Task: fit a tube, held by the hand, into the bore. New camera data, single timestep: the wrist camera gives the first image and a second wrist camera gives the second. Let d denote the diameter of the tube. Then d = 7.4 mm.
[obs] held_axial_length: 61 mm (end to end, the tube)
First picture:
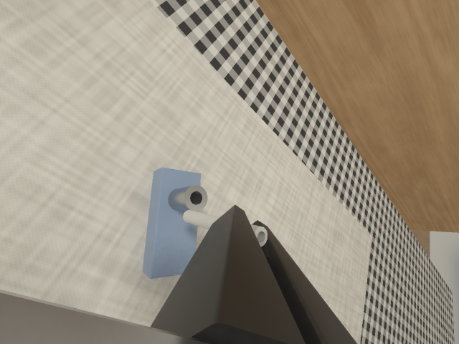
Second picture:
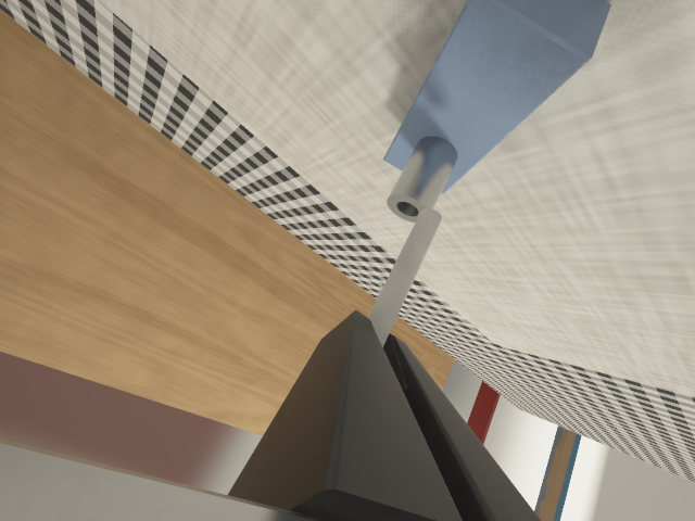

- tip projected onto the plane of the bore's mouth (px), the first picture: (185, 216)
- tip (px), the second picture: (431, 215)
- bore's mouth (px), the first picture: (196, 198)
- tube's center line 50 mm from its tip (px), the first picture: (242, 231)

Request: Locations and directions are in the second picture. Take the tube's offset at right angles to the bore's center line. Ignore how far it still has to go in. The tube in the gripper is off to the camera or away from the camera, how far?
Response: To the camera, 10 mm.
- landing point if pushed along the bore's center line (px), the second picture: (436, 205)
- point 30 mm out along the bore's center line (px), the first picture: (222, 195)
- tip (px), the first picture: (188, 216)
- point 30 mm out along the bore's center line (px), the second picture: (371, 278)
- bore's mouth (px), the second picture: (407, 209)
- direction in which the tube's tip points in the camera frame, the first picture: [-0.60, 0.04, 0.80]
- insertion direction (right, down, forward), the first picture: [-0.59, 0.14, 0.80]

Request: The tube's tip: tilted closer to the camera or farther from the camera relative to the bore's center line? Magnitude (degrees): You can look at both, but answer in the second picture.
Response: farther, 6 degrees
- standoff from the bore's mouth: 4 mm
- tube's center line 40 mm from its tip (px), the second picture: (380, 321)

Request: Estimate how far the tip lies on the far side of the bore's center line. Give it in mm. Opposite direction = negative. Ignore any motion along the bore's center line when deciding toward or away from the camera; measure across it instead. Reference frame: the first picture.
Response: -7

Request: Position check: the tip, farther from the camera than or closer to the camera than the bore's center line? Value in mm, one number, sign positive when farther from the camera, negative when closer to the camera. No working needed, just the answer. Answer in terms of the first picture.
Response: -7
